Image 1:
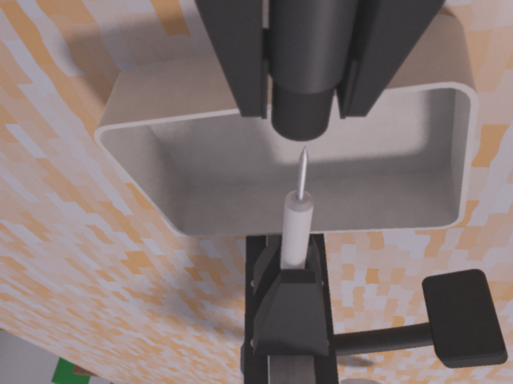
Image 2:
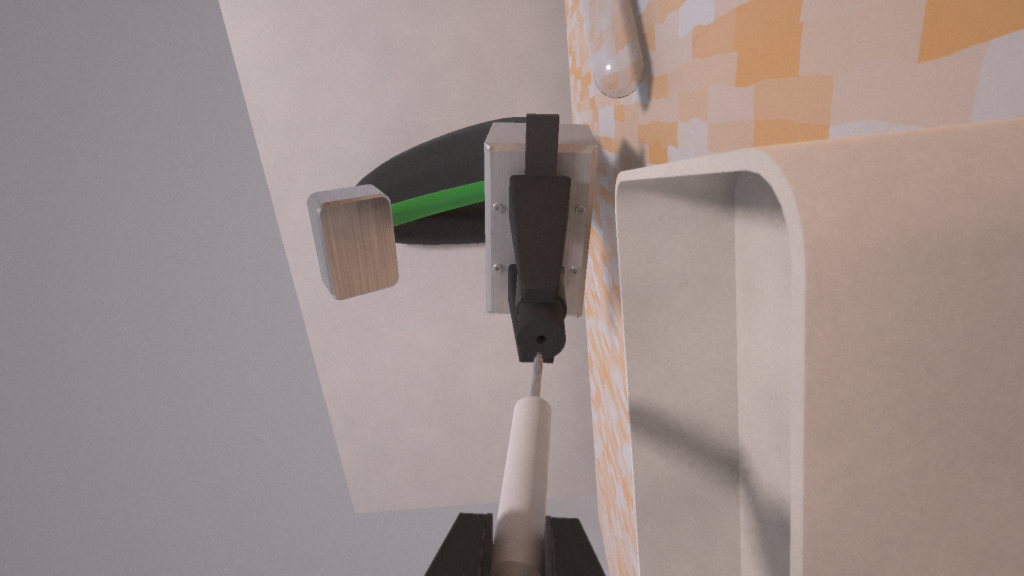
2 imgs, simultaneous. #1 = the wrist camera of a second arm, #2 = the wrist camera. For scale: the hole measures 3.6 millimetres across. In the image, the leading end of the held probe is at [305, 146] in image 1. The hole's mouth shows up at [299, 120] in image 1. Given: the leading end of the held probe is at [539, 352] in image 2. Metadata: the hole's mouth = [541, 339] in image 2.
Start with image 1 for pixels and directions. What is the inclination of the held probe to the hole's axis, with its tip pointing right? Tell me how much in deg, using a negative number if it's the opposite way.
-1
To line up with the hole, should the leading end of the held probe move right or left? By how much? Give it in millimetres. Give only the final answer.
3 mm left
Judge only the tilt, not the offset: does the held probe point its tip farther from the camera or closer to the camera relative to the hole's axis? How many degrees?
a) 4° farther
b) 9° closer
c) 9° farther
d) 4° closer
a
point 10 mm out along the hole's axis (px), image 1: [297, 142]
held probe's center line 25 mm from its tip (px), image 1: [299, 195]
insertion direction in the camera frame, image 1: [0.00, -0.58, -0.81]
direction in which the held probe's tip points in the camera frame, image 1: [-0.01, -0.64, -0.77]
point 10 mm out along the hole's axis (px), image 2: [541, 356]
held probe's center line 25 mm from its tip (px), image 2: [533, 403]
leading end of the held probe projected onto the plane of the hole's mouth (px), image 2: [539, 333]
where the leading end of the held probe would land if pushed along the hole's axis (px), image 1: [308, 122]
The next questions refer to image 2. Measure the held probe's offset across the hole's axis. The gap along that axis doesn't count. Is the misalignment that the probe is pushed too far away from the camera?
No
